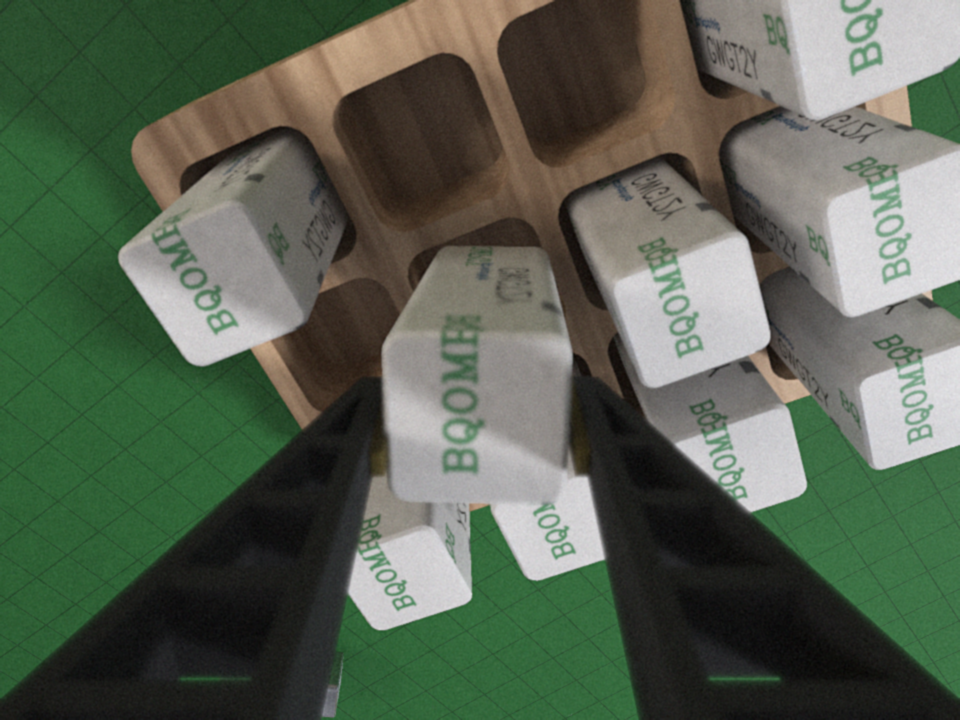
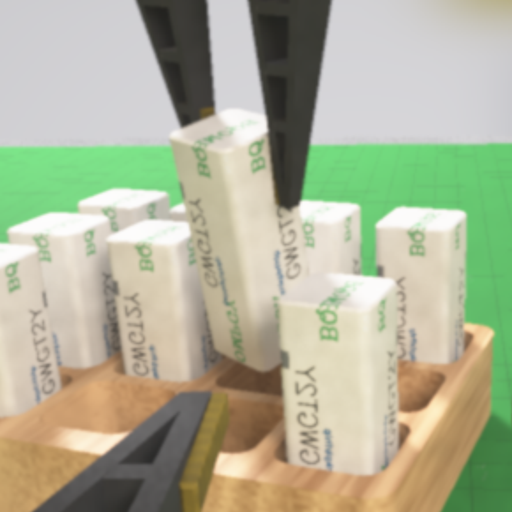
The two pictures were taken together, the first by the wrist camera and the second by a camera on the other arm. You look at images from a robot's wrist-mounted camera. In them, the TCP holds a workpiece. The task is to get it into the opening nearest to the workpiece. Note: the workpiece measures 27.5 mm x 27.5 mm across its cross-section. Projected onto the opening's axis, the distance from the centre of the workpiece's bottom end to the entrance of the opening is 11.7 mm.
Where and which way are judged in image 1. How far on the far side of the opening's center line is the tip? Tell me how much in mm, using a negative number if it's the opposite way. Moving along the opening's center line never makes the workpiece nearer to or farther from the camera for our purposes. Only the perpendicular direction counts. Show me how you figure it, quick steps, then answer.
Image 1: tip at (492, 301), opening at (488, 294)
Image 2: tip at (266, 343), opening at (276, 372)
Let g be the gap along the axis, d the offset away from image 1's camera, and s the offset to the right in image 1
s ≈ 0.8 mm
In image 1 it looks 1.8 mm out along the axis: 0.4 g + 0.92 d = 1.8
In image 2 it looks 10.0 mm out along the axis: 0.92 g + 0.29 d + 0.27 s = 10.0
Solving: g = 11.6 mm, d = -3.1 mm
=> -3.1

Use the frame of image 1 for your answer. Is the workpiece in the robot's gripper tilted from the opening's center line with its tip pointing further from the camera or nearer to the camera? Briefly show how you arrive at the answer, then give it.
Tip at (492, 301)
50 mm back along its center line: (483, 364)
If it were straight, that would be at (504, 409)
The difference has a component of 44.1 px nearer to the camera
At about 4.63 px/mm, that's 44.1 / 4.63 = 9.5 mm
Its tail end leans asin(9.5 / 50) = 11° that way, so its tip points further from the camera
=> Further

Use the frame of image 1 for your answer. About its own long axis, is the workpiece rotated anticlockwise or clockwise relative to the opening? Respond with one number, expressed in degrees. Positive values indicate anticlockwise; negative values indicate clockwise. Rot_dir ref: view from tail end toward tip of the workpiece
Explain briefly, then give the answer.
Across its tip, its midline runs from (440, 300) to (544, 302)
Matched to the opening, that would run from (444, 320) to (541, 282)
So it's rolled about 22° clockwise
=> -22

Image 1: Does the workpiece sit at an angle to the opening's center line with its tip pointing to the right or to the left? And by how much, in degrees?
Right, 3°
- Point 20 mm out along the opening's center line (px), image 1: (491, 327)
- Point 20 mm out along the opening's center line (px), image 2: (272, 319)
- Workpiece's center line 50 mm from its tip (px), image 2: (243, 212)
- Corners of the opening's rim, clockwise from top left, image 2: (207, 386), (253, 348), (340, 359), (302, 399)
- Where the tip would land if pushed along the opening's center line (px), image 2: (268, 374)
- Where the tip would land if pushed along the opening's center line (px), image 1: (490, 283)

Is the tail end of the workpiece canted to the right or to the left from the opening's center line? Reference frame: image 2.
Left

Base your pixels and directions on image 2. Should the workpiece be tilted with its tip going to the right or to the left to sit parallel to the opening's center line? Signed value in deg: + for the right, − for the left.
-5

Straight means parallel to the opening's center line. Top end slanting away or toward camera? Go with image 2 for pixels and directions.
toward

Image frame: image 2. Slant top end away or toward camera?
away
